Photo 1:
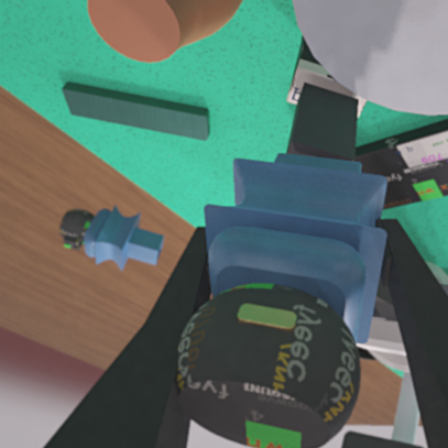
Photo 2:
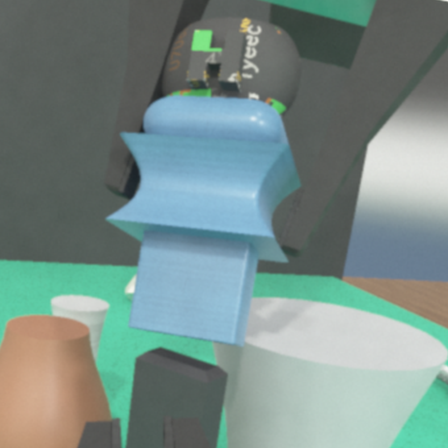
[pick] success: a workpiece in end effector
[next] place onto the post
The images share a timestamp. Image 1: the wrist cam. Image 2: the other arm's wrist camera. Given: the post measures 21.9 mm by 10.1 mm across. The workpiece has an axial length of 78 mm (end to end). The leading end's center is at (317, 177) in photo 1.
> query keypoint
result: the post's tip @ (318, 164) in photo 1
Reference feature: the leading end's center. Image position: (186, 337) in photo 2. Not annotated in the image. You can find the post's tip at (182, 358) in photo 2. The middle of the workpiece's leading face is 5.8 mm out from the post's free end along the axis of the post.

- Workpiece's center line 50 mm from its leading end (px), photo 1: (286, 293)
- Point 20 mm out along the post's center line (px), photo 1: (311, 212)
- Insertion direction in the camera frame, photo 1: [0.15, -0.73, 0.66]
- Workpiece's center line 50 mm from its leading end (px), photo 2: (218, 143)
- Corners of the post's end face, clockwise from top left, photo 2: (146, 351), (160, 346), (218, 365), (205, 371)
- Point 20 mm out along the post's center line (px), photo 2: (192, 282)
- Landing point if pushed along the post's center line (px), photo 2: (183, 358)
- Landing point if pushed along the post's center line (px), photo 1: (319, 164)
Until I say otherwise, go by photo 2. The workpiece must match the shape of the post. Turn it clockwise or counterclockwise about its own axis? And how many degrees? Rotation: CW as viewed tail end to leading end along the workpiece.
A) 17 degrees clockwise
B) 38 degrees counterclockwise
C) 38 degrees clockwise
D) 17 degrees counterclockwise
A
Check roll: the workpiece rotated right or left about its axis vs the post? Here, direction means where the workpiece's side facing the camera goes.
Right
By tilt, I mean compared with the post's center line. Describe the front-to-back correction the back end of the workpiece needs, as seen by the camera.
Leaning toward the camera
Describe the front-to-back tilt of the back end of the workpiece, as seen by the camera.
Leaning away from the camera
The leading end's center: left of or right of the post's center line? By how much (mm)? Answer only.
Right, 0.4 mm
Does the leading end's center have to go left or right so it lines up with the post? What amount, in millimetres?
Left, 0.4 mm
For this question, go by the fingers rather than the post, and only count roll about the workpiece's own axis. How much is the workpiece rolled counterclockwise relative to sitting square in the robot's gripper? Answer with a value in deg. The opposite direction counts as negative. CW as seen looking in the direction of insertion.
-4
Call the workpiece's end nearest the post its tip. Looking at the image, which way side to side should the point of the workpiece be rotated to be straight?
Right
